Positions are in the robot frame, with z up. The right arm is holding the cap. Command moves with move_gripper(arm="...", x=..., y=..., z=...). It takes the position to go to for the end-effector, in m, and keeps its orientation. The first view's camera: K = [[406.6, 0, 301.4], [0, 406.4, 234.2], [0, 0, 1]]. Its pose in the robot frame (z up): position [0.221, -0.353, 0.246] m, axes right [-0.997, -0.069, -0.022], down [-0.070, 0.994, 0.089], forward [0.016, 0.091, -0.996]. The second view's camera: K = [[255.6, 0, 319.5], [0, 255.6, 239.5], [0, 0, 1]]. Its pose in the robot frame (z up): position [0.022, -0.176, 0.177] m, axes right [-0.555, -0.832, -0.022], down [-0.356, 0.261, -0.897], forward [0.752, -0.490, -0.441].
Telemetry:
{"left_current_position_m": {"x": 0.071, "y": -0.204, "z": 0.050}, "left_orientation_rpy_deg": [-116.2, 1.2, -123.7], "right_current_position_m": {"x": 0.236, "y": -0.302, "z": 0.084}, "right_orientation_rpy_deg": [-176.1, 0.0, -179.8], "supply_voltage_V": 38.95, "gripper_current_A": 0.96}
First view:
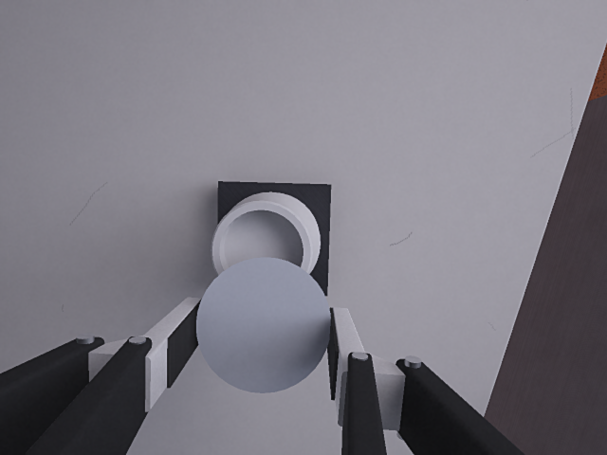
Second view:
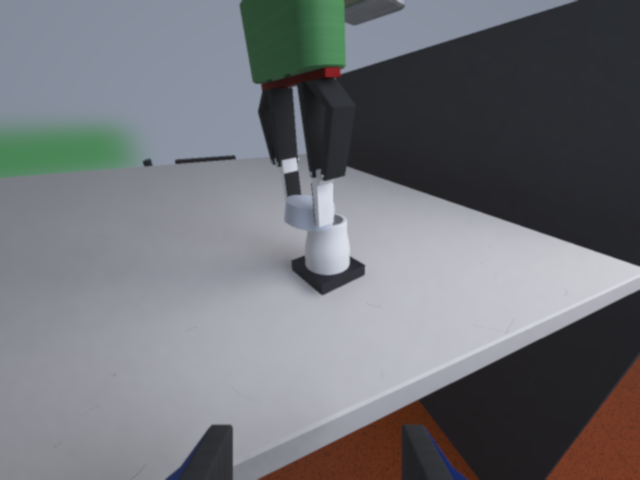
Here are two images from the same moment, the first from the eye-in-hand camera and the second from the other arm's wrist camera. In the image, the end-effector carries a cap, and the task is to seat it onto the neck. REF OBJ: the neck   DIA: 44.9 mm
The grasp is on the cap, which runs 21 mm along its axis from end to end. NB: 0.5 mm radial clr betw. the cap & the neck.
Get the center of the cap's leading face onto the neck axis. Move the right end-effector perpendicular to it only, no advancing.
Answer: move_gripper(arm="right", x=0.240, y=-0.329, z=0.084)

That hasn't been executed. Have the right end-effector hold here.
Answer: move_gripper(arm="right", x=0.236, y=-0.302, z=0.084)
